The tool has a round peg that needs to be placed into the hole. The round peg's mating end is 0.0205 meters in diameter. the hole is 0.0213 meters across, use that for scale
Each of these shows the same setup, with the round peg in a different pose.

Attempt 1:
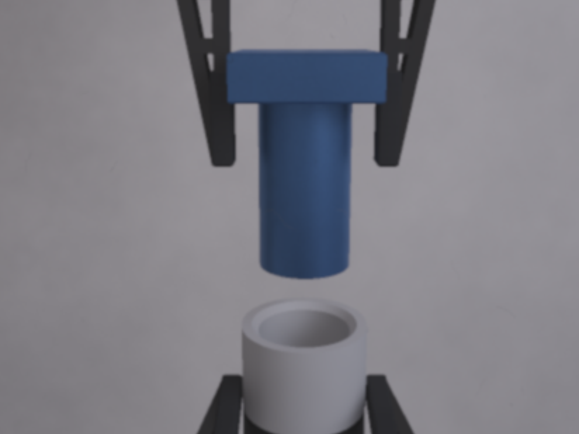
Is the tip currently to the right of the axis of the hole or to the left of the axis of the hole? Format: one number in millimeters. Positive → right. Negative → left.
0.0
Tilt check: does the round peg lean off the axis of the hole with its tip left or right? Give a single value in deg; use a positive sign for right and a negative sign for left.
0
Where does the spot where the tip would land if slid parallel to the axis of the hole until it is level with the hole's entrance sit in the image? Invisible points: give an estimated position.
(304, 322)

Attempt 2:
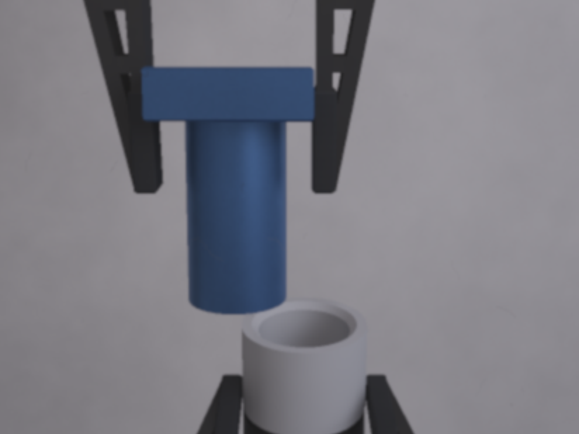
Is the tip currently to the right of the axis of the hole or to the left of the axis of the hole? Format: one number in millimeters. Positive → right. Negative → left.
-14.6
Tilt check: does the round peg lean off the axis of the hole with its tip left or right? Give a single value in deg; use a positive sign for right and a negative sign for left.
0
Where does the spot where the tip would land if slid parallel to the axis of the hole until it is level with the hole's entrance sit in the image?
(238, 348)

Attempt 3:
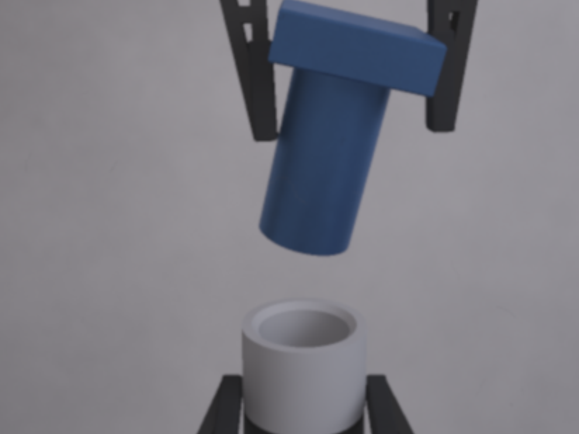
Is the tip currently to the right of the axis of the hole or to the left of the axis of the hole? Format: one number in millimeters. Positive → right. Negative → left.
-0.1
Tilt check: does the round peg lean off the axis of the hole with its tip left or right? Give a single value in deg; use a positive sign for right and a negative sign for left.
-12
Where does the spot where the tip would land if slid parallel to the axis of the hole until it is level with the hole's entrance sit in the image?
(303, 328)

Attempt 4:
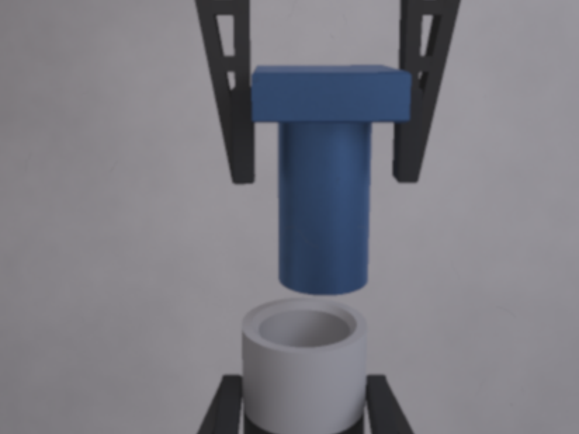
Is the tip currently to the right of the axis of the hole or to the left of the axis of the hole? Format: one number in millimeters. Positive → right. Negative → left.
+4.3
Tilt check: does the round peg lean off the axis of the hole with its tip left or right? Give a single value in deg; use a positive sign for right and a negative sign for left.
0
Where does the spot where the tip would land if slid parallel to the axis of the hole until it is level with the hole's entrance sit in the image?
(322, 323)

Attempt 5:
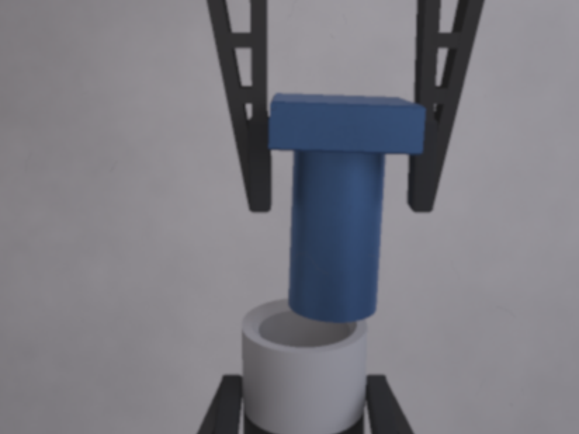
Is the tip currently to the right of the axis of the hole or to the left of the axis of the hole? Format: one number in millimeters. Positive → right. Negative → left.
+6.4
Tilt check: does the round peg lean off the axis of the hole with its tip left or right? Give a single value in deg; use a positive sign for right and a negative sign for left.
-2
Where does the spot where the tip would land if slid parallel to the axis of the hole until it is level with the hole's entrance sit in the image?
(331, 322)

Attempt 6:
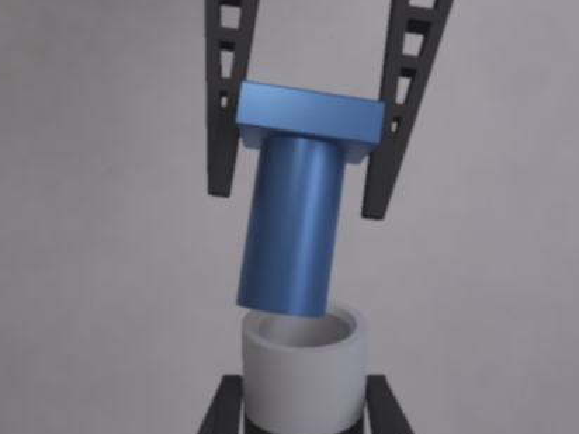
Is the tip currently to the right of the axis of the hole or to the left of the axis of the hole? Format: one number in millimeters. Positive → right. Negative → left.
-5.5
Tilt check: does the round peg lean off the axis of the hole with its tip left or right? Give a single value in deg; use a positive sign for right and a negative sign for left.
-8
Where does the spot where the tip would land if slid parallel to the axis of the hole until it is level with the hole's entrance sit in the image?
(280, 330)

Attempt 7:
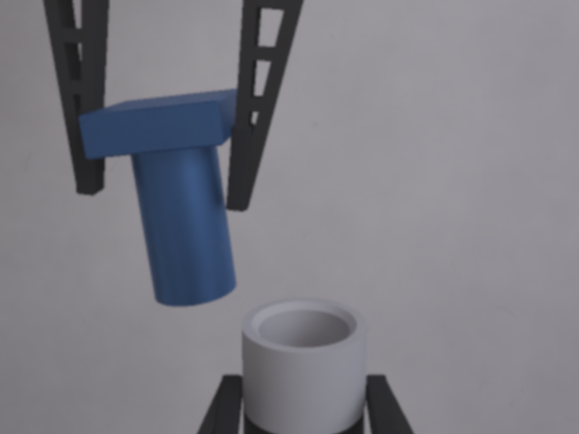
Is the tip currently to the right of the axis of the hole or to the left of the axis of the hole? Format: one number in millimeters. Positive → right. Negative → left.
-25.8
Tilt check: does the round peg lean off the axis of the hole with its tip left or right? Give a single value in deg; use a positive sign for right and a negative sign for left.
+7
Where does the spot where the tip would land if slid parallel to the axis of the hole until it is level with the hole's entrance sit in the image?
(196, 302)

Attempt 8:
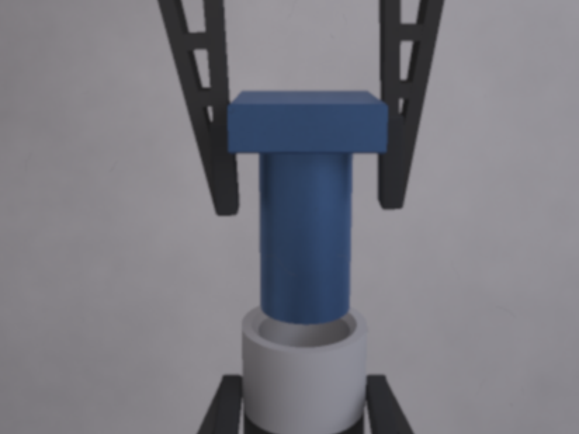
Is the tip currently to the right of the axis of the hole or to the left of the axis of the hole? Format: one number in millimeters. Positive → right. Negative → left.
+0.2
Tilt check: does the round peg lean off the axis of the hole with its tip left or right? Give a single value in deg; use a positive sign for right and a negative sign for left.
0
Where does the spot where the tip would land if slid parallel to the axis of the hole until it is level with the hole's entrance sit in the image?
(305, 326)
